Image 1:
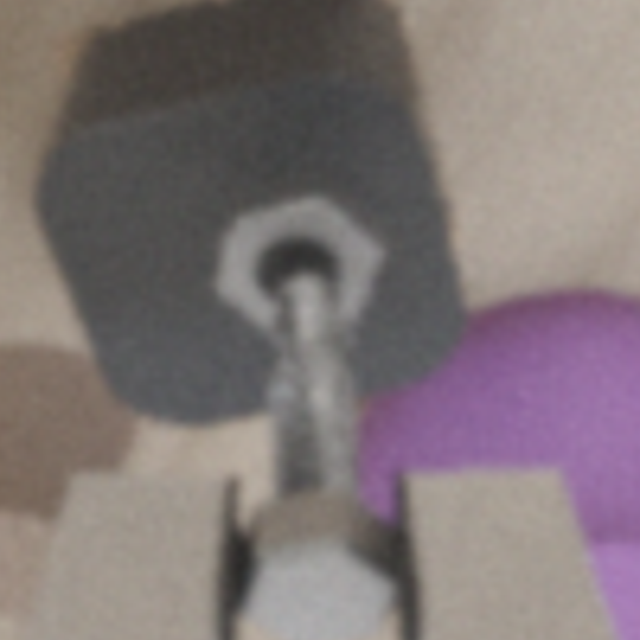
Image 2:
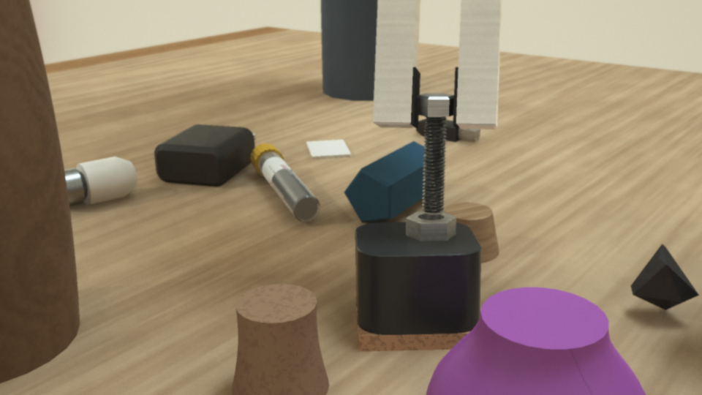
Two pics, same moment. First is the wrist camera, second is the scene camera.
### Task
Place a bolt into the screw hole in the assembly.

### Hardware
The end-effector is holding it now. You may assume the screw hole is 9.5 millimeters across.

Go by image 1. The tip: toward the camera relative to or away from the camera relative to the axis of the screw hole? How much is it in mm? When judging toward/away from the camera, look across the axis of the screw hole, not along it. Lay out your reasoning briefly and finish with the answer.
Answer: Image 1: tip at (307, 306), screw hole at (298, 272)
Image 2: tip at (432, 212), screw hole at (431, 216)
Let g be the gap along the axis, d the offset away from image 1's camera, and s the offset to the right in image 1
s ≈ 1.0 mm
In image 1 it looks 3.5 mm out along the axis: 0.56 g + 0.83 d - 0.01 s = 3.5
In image 2 it looks 1.6 mm out along the axis: 0.97 g - 0.26 d - 0.03 s = 1.6
Solving: g = 2.4 mm, d = 2.6 mm
So: 2.6 mm away
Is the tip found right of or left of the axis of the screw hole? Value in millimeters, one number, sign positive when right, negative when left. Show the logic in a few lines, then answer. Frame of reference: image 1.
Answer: Tip at (307, 306), screw hole at (298, 272)
Gap along the axis ≈ 2.4 mm
Pushed straight in, it lands at (307, 293)
Its miss has a component of 9.7 px right
Scale that way ≈ 9.5 px/mm
Offset = 9.7 / 9.5 = 1.0 mm
So: 1.0
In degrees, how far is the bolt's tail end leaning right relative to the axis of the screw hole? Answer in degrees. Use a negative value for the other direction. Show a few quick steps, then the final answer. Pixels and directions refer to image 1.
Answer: Tip at (307, 306)
30 mm back along its center line: (315, 503)
If it were straight, that would be at (308, 502)
The difference has a component of 6.8 px right
At about 11.45 px/mm, that's 6.8 / 11.45 = 0.6 mm
Its tail end leans asin(0.6 / 30) = 1° that way, so its tip points left
So: 1
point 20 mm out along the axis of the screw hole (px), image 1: (297, 391)
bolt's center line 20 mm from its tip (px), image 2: (434, 157)
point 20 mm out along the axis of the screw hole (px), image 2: (431, 162)
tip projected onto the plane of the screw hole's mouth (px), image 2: (432, 218)
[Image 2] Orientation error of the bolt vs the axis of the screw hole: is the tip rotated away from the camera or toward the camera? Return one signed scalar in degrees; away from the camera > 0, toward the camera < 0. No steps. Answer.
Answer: 0
